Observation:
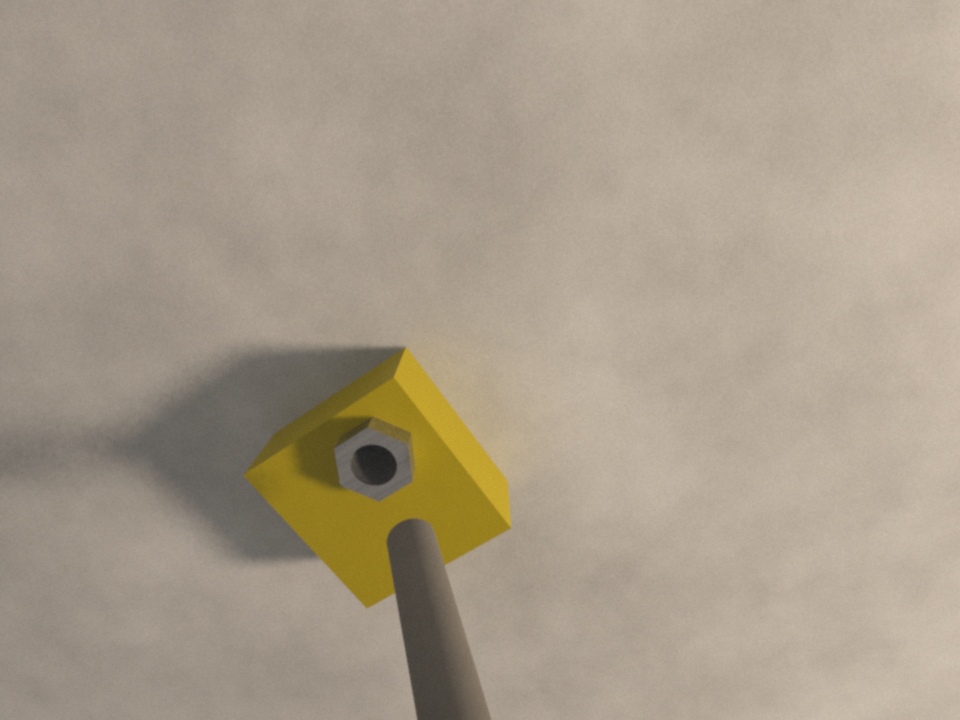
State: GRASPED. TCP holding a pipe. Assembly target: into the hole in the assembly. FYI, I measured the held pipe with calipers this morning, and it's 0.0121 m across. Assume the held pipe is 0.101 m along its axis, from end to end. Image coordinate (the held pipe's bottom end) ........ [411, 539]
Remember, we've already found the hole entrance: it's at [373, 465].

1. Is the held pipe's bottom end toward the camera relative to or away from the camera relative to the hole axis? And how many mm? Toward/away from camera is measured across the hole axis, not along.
away, 5.1 mm
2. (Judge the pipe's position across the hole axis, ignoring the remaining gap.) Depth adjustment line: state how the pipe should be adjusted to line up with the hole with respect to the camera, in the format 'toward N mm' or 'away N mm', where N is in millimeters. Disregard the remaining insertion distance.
toward 5.1 mm
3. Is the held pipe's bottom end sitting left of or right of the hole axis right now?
right
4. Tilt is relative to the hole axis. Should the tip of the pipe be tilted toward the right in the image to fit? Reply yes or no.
yes
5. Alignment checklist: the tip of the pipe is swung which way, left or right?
left
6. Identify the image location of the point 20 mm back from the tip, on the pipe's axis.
[424, 595]
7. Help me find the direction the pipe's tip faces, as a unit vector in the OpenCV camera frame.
[-0.26, -0.33, 0.91]
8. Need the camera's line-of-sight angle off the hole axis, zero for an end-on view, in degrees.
32°
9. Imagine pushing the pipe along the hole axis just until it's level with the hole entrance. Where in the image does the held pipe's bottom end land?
[419, 492]
